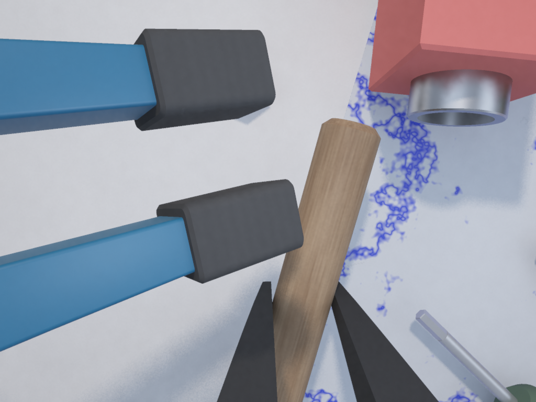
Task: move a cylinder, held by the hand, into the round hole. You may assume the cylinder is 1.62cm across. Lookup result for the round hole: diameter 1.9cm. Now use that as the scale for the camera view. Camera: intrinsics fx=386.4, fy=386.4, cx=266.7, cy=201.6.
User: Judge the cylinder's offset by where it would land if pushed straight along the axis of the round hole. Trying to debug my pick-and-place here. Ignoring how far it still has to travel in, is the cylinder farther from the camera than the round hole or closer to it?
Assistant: Closer
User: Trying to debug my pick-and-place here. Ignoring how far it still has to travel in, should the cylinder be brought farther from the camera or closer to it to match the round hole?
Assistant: Farther
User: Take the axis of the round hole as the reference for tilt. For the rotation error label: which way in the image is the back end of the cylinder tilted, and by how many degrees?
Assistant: Left, 10°
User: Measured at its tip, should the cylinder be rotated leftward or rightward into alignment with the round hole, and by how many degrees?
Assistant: Leftward, 10°
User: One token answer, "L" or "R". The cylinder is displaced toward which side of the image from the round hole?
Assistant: L
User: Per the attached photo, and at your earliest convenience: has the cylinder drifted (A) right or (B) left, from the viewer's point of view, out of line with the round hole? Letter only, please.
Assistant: B
